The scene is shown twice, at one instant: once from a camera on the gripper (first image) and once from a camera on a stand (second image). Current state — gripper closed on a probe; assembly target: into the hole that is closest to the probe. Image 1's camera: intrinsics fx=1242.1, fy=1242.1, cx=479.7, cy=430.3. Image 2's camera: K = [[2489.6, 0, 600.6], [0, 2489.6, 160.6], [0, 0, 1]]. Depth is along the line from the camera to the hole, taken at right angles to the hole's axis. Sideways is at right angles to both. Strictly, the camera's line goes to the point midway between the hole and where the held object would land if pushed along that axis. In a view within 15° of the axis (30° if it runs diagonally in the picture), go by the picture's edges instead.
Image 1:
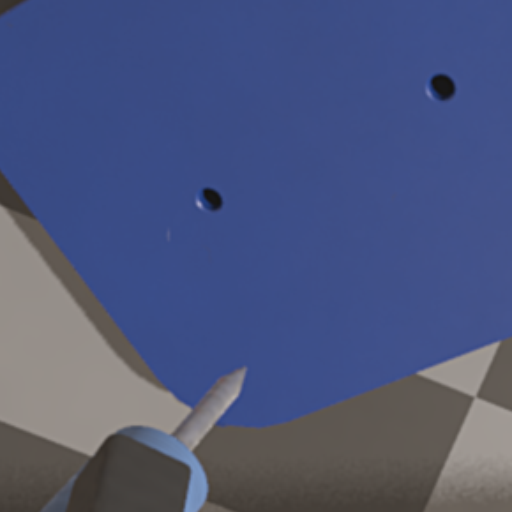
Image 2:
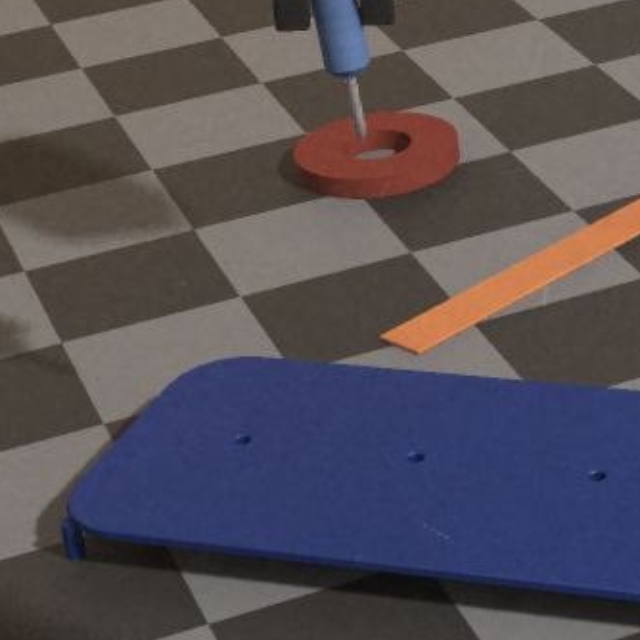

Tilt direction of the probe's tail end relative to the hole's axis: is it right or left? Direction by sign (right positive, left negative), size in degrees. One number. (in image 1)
-6
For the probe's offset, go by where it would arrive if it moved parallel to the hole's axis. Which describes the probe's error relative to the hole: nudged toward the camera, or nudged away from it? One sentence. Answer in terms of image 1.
It's nudged away from the camera.
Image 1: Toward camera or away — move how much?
2.4 mm toward the camera.
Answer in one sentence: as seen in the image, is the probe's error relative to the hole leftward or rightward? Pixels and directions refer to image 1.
Its error is leftward.
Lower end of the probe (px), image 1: (244, 367)
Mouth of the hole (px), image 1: (440, 88)
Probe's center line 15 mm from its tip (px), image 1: (179, 445)
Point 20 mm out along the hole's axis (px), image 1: (415, 134)
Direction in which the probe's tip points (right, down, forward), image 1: [0.29, -0.55, 0.78]
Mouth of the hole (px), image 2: (415, 457)
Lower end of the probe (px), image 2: (363, 142)
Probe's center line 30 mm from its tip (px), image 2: (339, 24)
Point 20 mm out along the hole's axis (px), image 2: (406, 389)
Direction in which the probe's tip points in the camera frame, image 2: [0.16, 0.93, 0.32]
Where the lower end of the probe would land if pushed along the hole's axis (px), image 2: (403, 451)
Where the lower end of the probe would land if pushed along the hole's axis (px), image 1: (414, 87)
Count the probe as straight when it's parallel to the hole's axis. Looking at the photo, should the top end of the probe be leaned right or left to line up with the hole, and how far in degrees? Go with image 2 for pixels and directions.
Right, 4°
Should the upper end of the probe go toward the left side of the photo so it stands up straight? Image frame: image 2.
No
